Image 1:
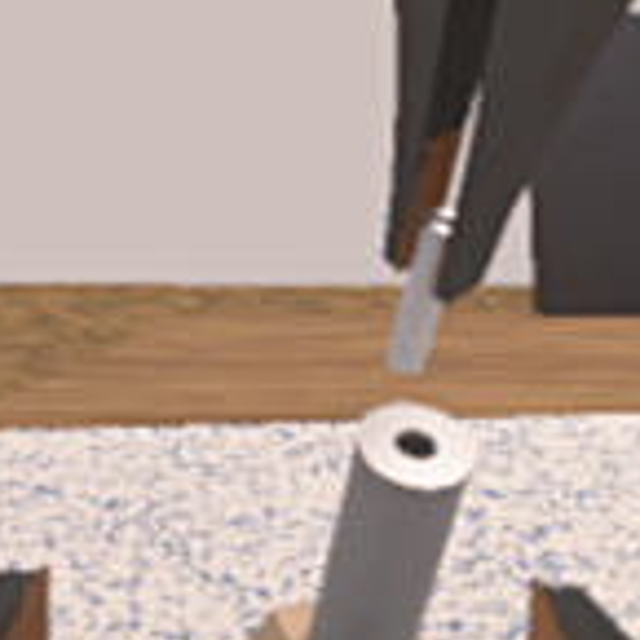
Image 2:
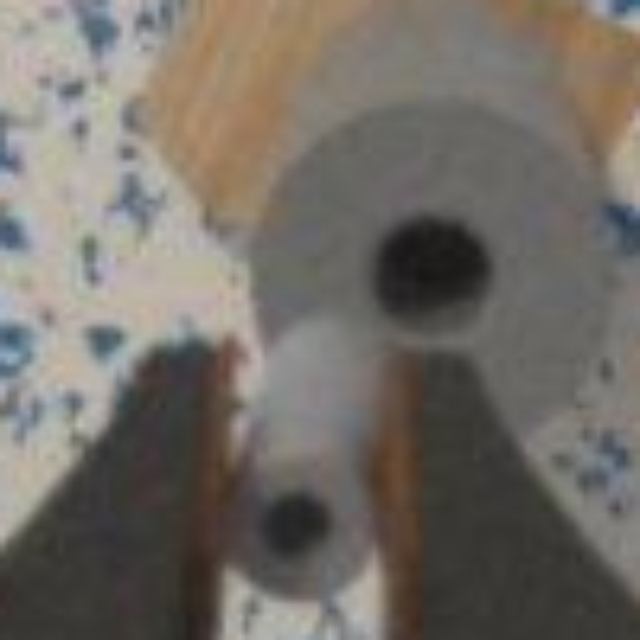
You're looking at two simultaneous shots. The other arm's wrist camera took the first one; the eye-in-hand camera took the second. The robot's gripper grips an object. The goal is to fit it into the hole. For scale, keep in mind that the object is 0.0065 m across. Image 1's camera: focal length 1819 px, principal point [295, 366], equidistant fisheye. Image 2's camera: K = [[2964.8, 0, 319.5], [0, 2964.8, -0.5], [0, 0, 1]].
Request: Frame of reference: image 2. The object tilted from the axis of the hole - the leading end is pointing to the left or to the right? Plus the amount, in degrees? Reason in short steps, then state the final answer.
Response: Leading end at [327, 381]
20 mm back along its center line: [308, 478]
If it were straight, that would be at [311, 495]
The difference has a component of 3.6 px to the left
At about 22.68 px/mm, that's 3.6 / 22.68 = 0.2 mm
Its tail end leans asin(0.2 / 20) = 1° that way, so its leading end points to the right
=> right, 1°
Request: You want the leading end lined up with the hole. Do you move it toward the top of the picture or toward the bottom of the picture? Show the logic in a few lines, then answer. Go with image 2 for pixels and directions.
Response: Leading end at [327, 381], hole at [432, 280]
Gap along the axis ≈ 16.0 mm
Pushed straight in, it lands at [337, 310]
Its miss has a component of 30.2 px toward the bottom of the picture
Scale that way ≈ 17.49 px/mm
Offset = 30.2 / 17.49 = 1.7 mm
=> up
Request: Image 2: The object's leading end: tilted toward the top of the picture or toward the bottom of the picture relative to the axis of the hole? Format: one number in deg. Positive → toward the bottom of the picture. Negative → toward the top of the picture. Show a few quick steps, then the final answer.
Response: Leading end at [327, 381]
20 mm back along its center line: [308, 478]
If it were straight, that would be at [311, 495]
The difference has a component of 17.0 px toward the top of the picture
At about 22.07 px/mm, that's 17.0 / 22.07 = 0.8 mm
Its tail end leans asin(0.8 / 20) = 2° that way, so its leading end points toward the bottom of the picture
=> 2
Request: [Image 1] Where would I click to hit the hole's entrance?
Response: [416, 444]
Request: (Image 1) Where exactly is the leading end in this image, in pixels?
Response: [405, 361]
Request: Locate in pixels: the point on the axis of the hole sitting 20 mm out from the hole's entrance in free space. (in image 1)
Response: [441, 355]
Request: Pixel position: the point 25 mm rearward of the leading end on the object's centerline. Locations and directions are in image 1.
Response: [439, 238]
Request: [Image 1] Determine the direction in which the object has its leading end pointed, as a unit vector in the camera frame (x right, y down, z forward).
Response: [-0.18, 0.78, 0.60]
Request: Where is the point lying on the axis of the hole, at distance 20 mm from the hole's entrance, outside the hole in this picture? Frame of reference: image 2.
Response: [433, 368]
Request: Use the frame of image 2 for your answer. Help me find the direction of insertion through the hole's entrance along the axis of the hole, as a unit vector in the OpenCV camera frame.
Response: [0.04, -0.12, 0.99]
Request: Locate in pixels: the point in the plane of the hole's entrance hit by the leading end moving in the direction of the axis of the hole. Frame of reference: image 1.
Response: [386, 432]
